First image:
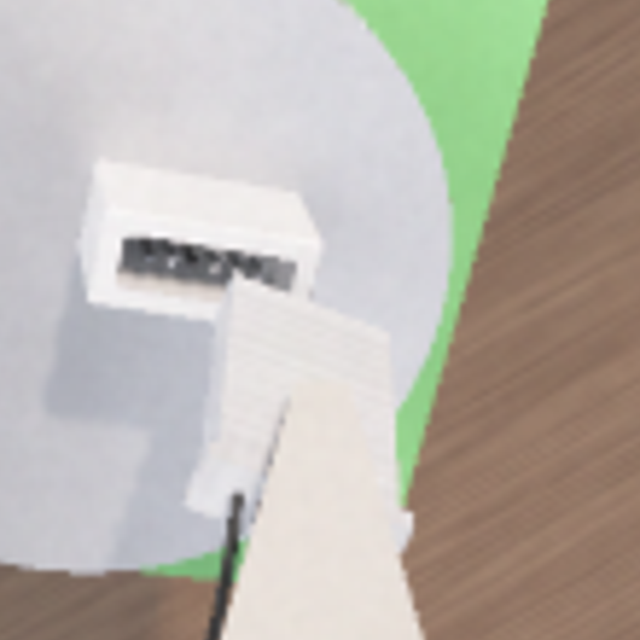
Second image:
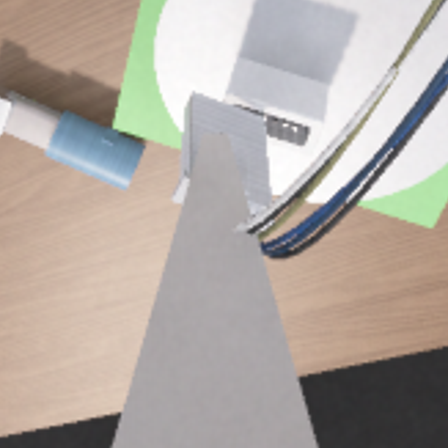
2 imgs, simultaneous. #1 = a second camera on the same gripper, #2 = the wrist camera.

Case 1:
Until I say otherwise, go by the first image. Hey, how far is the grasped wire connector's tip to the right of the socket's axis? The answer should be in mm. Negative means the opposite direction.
6.5
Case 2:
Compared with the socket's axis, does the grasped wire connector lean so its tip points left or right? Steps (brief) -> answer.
Tip at (303, 322)
10 mm back along its center line: (302, 382)
If it were straight, that would be at (323, 371)
The difference has a component of 24.1 px left
At about 11.98 px/mm, that's 24.1 / 11.98 = 2.0 mm
Its rear end leans asin(2.0 / 10) = 12° that way, so its tip points right
Final answer: right
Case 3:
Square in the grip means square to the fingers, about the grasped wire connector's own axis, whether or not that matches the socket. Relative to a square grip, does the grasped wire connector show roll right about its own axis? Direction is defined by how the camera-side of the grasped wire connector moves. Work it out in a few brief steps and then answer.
Across its tip, its midline runs from (224, 292) to (380, 351)
Square in the fingers, that would run from (218, 322) to (388, 322)
So it's rolled about 24° right
Final answer: yes
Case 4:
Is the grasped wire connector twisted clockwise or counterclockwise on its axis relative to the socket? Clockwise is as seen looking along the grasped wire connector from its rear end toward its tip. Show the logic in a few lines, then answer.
Across its tip, its midline runs from (224, 292) to (380, 351)
Matched to the socket, that would run from (220, 304) to (385, 340)
So it's rolled about 9° clockwise
Final answer: clockwise
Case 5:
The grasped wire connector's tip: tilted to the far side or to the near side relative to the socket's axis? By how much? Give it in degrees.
2 deg to the near side
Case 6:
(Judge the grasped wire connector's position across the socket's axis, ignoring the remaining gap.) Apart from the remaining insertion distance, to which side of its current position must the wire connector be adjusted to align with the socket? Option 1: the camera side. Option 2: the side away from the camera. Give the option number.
1
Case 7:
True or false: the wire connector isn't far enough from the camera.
False
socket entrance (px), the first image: (206, 274)
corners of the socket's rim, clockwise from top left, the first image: (124, 232), (298, 260), (285, 313), (112, 287)
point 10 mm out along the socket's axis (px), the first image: (221, 320)
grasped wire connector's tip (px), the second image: (224, 112)
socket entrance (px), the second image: (269, 125)
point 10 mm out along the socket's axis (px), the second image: (261, 158)
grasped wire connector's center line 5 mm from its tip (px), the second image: (224, 127)
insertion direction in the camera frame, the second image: [0.20, -0.54, 0.82]
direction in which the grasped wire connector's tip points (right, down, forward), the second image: [0.02, -0.46, 0.89]
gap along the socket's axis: 3.0 mm
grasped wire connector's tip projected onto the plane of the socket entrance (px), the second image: (227, 103)
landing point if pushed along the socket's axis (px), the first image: (297, 308)
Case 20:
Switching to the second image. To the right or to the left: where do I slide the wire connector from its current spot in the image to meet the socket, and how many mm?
To the right, 8.7 mm
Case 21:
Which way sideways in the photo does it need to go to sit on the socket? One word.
right
